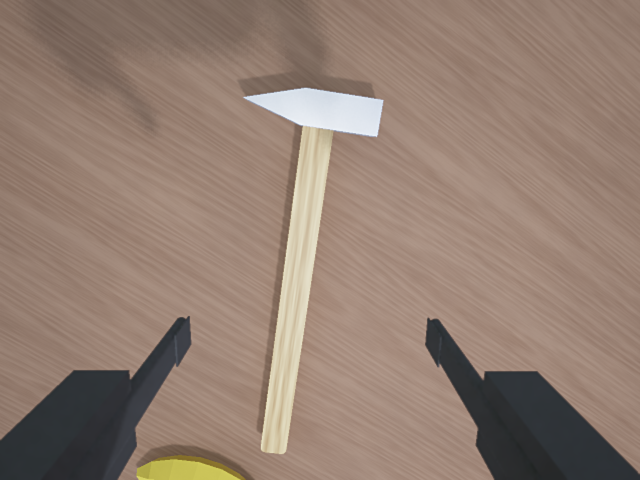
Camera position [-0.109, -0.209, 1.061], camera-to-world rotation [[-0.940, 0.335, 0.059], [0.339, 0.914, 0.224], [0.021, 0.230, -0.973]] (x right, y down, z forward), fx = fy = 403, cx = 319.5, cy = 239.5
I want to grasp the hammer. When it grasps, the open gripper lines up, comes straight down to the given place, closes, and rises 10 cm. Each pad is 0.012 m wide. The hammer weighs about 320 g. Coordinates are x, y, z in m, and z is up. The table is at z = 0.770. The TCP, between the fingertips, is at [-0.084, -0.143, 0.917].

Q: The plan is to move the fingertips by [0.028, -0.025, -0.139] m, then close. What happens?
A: It swings in the fingers, since they grip too far from its center of mass.

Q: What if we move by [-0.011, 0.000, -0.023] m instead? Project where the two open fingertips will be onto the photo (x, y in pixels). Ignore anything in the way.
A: [228, 298] and [434, 300]

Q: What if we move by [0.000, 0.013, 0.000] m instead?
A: [204, 358] and [435, 359]

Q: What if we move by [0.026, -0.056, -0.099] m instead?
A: [160, 187] and [313, 190]

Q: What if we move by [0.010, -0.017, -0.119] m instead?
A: [218, 232] and [355, 233]

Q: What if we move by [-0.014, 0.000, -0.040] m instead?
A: [241, 283] and [429, 284]

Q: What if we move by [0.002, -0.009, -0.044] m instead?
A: [206, 275] and [393, 276]

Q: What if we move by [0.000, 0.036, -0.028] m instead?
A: [239, 369] and [431, 370]
